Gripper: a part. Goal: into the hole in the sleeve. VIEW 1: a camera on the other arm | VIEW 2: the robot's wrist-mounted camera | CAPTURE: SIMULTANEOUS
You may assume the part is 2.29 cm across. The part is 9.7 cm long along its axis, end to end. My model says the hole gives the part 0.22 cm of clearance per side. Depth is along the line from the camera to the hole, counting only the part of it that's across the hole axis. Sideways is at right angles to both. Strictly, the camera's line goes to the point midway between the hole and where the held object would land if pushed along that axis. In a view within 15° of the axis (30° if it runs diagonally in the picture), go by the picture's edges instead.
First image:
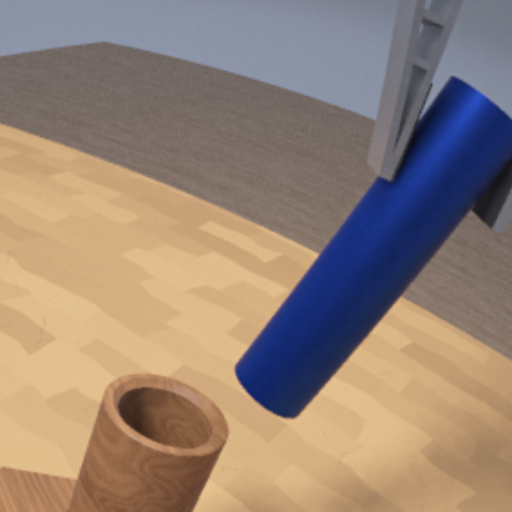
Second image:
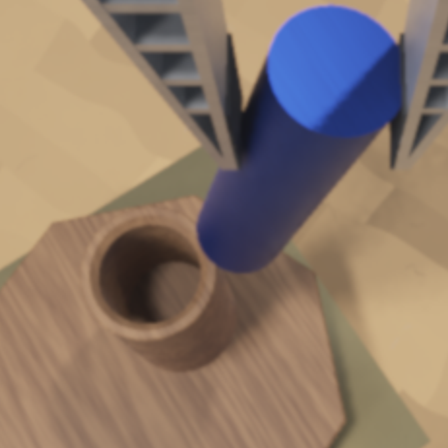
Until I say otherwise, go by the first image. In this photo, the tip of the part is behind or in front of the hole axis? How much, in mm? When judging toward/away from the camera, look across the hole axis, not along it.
behind, 12.9 mm

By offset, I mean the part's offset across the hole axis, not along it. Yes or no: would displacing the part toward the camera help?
Yes

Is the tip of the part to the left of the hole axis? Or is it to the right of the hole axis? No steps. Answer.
right

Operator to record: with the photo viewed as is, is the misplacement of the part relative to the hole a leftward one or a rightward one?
Rightward

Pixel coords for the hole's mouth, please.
(167, 411)

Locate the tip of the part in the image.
(267, 389)

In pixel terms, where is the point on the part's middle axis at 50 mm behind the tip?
(379, 251)

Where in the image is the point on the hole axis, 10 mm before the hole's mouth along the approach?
(178, 381)

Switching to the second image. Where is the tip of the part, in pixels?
(240, 229)

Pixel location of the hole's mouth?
(148, 271)

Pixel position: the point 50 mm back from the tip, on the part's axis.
(279, 166)

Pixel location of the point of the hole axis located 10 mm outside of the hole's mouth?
(141, 262)

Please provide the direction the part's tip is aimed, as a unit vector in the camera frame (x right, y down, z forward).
[-0.23, 0.29, 0.93]

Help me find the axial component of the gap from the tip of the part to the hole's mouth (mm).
12.0 mm

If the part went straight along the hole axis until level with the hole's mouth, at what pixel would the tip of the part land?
(244, 242)

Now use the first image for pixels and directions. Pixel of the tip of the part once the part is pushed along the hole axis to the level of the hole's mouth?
(252, 422)
